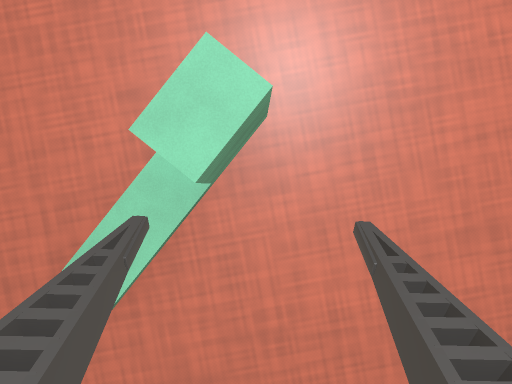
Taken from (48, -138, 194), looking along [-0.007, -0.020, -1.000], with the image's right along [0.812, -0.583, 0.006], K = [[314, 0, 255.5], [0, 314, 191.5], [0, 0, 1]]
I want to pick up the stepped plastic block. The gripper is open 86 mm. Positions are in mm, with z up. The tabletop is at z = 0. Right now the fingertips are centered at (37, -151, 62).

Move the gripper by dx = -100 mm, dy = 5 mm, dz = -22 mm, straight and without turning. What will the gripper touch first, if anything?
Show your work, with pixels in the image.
Path of the gripper's tip: (251, 224) to (80, 328)
Height above the table: 62 mm to 40 mm
Nothing is in the way.
Answer: Nothing

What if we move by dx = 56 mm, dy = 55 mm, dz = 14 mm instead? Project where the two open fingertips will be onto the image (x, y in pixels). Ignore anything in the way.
(170, 17) and (402, 24)

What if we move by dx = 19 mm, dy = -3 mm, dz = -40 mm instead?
(204, 198) and (362, 202)

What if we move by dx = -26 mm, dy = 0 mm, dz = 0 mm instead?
(97, 258) and (303, 263)
